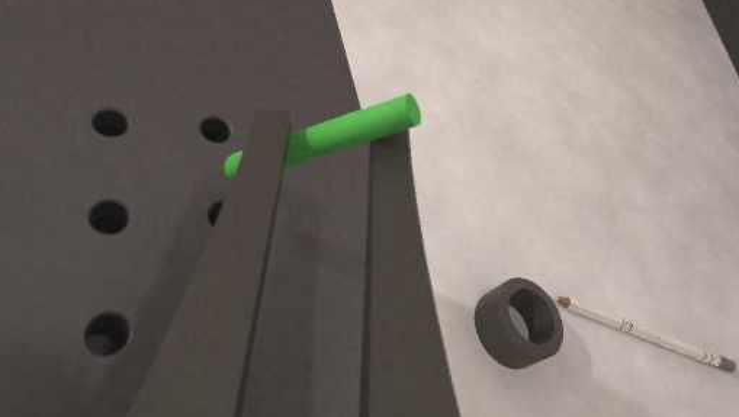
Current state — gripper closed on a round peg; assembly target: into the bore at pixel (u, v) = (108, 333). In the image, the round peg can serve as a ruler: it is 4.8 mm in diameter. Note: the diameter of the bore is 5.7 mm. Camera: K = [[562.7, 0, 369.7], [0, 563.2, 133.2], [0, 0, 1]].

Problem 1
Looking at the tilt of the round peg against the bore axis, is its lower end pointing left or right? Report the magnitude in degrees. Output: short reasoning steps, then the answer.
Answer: Lower end at x=228, y=170
30 mm back along its center line: x=383, y=119
If it were straight, that would be at x=287, y=52
The difference has a component of 118.8 px right
At about 7.21 px/mm, that's 118.8 / 7.21 = 16.5 mm
Its back end leans asin(16.5 / 30) = 33° that way, so its lower end points left
Final answer: left, 33 degrees
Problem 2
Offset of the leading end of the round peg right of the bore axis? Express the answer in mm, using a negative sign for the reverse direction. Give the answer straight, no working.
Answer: 6.6
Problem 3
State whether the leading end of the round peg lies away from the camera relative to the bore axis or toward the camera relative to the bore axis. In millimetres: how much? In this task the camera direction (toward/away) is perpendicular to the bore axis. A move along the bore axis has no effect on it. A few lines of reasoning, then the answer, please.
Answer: Lower end at x=228, y=170, bore at x=108, y=333
Gap along the axis ≈ 8.6 mm
Pushed straight in, it lands at x=216, y=195
Its miss has a component of 164.3 px away from the camera
Scale that way ≈ 5.94 px/mm
Offset = 164.3 / 5.94 = 27.7 mm
Final answer: away, 27.7 mm
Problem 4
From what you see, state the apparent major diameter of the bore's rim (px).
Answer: 45 px
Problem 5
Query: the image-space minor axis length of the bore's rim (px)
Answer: 39 px
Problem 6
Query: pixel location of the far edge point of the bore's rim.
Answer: x=117, y=314
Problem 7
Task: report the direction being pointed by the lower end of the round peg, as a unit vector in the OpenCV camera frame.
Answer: [-0.86, 0.28, 0.44]
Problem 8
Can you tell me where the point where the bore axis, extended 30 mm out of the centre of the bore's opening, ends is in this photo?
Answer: x=138, y=245
